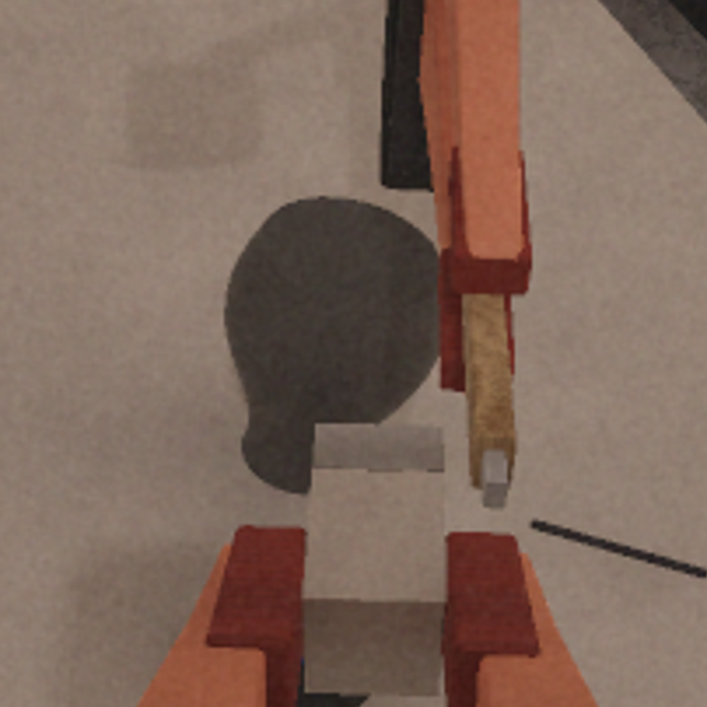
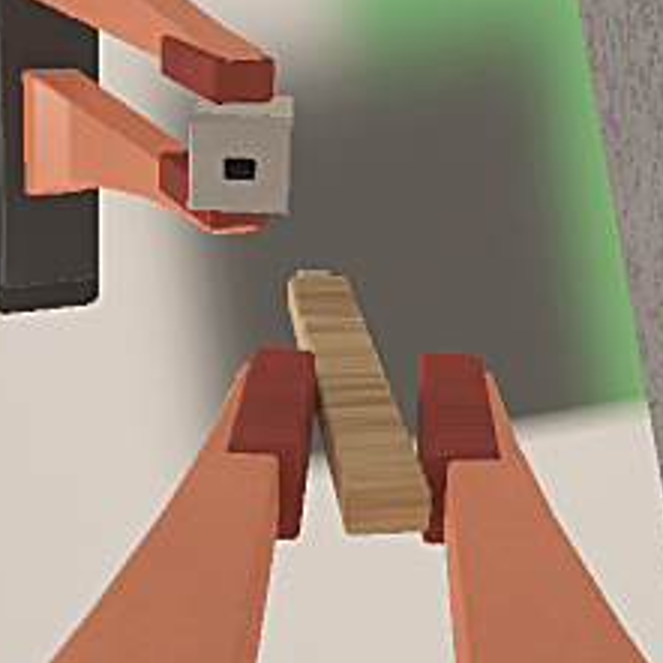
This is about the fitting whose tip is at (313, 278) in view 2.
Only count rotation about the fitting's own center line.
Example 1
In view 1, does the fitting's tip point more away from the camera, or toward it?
toward
